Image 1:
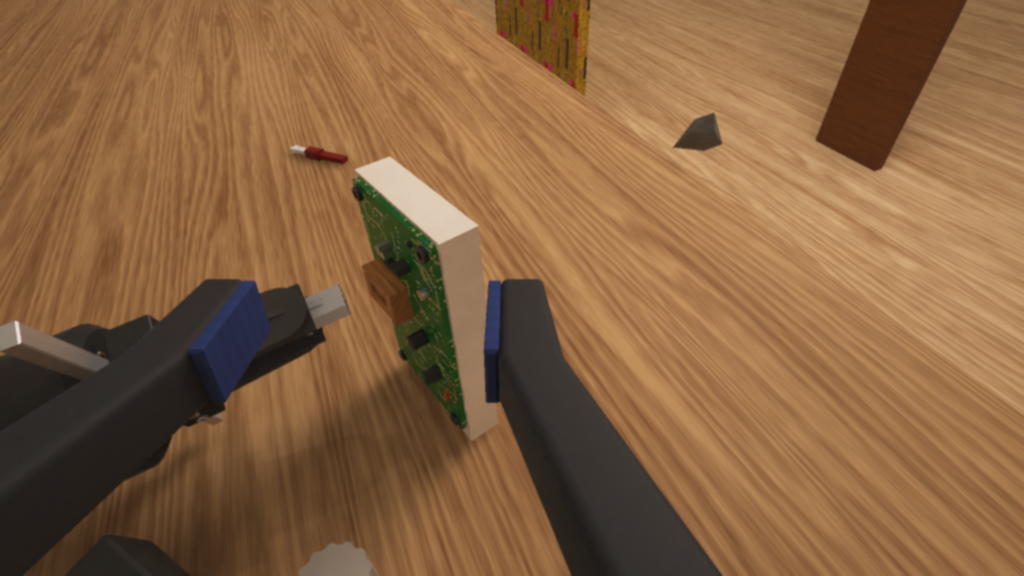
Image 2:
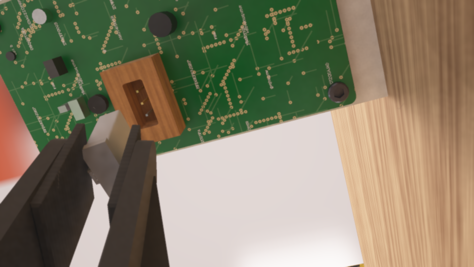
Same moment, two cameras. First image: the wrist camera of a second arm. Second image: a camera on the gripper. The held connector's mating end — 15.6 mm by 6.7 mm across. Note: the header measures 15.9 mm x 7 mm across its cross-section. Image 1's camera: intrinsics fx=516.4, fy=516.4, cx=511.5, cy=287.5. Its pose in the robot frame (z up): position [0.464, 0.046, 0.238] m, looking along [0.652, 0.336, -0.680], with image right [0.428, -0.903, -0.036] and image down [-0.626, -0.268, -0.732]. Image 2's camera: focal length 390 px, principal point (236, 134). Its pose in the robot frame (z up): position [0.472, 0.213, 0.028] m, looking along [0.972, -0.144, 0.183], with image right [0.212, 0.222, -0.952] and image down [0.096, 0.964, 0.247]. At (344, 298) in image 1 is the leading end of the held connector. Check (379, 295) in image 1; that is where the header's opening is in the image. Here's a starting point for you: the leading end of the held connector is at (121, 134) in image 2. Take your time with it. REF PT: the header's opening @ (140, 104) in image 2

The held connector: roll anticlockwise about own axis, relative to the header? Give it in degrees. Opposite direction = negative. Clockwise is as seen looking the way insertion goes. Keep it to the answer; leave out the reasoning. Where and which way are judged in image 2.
1.8

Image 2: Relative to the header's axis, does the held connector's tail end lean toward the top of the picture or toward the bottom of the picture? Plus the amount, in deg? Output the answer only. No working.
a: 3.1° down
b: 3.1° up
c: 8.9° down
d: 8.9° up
c

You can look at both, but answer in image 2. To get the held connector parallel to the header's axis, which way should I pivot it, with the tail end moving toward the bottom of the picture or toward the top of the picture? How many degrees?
Up, 8.9°

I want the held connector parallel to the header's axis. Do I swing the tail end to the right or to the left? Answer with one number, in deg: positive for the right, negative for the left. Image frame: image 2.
-10.0

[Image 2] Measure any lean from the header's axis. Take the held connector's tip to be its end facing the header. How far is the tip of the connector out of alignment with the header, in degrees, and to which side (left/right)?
10.0 degrees, left

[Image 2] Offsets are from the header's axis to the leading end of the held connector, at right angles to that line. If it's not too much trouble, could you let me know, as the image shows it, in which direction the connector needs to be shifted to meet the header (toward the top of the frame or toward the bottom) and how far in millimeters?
Toward the top of the frame, 5.3 mm

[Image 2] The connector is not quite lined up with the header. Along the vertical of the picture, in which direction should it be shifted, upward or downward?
Upward

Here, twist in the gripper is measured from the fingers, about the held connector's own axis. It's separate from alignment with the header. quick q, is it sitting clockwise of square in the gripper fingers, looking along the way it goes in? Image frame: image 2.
no

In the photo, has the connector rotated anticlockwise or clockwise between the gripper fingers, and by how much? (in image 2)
It has rotated 23.2° anticlockwise between the fingers.

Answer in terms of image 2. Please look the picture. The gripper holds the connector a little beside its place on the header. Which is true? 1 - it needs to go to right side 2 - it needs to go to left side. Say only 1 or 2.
1

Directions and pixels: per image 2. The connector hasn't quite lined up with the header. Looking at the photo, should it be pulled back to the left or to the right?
It should be pulled back to the right.

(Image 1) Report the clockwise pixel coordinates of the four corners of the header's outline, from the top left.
(369, 281), (385, 299), (388, 310), (372, 292)

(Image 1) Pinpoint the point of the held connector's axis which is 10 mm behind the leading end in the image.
(323, 308)

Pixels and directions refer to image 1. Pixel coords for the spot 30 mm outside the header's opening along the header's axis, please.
(316, 326)

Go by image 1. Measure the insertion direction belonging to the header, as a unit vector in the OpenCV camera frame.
[0.79, -0.44, 0.43]

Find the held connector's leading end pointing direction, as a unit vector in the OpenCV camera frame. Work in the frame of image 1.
[0.89, -0.41, 0.22]

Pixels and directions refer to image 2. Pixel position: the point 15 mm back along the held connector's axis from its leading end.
(112, 162)

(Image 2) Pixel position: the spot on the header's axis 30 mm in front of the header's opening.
(103, 137)

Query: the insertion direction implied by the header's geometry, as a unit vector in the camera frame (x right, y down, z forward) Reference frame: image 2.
[0.09, -0.35, 0.93]

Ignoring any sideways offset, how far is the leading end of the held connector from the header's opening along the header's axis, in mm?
13.8 mm

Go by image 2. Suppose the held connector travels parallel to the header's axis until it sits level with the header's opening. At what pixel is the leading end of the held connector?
(136, 120)

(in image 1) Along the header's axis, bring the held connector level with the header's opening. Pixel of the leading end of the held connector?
(372, 285)

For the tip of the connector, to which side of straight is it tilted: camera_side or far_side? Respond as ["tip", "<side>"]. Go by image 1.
["tip", "camera_side"]

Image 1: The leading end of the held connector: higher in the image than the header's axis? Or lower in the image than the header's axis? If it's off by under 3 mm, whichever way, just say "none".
Higher

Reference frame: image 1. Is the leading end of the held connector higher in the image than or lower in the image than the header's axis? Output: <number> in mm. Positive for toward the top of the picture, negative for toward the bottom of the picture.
5.4
